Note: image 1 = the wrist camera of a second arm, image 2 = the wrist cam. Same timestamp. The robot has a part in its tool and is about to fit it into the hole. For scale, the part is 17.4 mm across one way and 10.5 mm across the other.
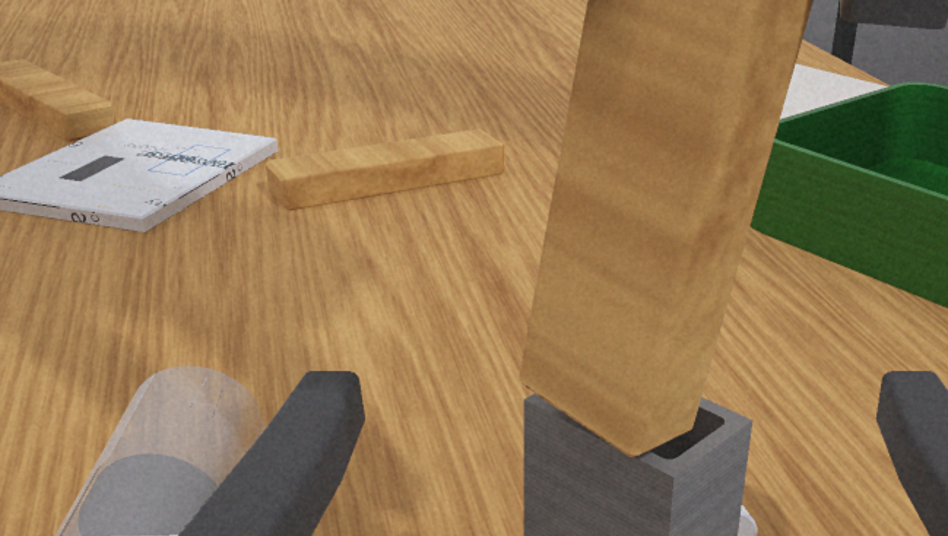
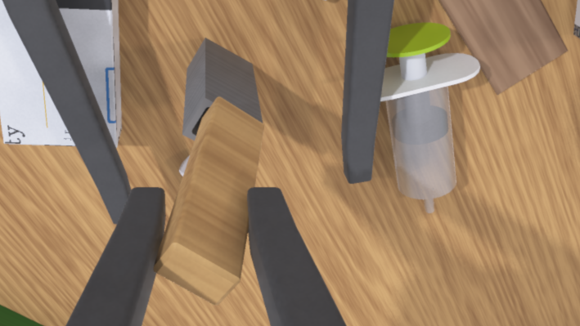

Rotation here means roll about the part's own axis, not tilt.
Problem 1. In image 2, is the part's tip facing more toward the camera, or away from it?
away
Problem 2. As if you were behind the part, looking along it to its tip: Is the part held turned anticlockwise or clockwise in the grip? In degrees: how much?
31° clockwise
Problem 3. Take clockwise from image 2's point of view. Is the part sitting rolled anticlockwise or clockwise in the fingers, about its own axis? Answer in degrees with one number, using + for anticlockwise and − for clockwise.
-31
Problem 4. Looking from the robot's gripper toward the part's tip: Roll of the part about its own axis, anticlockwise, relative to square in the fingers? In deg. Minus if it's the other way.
-31
